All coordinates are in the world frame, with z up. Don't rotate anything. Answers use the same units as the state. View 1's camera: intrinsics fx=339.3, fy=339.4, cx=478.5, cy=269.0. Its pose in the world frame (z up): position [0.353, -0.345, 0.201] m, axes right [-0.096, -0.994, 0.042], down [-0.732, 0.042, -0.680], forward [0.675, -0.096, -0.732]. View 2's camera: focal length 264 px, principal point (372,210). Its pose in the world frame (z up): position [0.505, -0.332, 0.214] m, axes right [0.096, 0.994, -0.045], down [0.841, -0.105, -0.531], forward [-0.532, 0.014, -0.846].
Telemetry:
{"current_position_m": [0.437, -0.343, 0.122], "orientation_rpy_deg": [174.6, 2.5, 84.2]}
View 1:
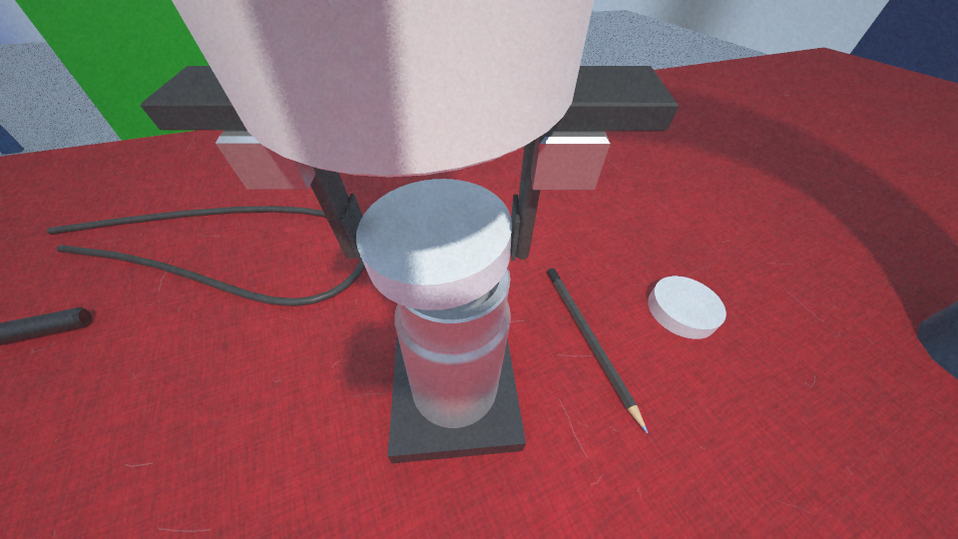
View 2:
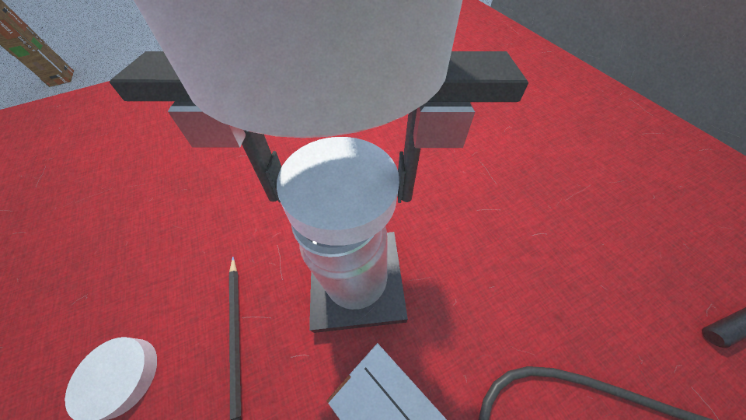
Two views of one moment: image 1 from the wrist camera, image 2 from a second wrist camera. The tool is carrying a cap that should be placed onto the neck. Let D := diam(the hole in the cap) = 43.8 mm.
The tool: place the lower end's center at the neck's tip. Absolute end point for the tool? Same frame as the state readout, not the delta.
[0.438, -0.347, 0.110]
